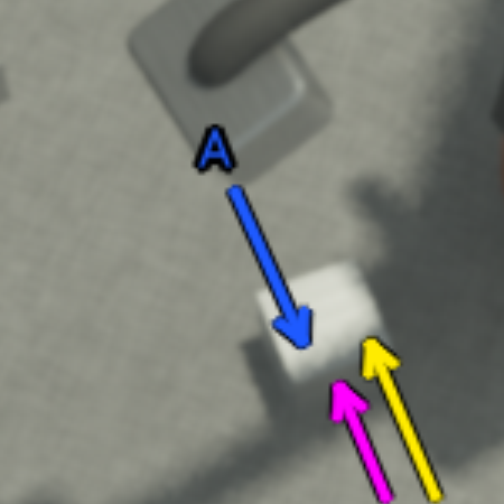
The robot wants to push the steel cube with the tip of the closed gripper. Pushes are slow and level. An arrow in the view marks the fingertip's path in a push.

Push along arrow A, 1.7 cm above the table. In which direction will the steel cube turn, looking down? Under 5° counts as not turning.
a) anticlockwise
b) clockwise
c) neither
a
